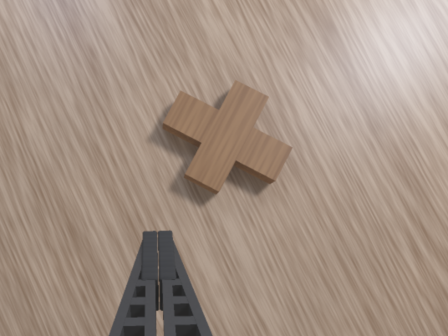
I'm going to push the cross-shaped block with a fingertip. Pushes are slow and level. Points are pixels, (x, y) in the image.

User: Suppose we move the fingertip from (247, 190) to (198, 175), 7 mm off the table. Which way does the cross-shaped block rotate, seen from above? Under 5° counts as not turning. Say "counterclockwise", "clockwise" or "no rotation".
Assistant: clockwise
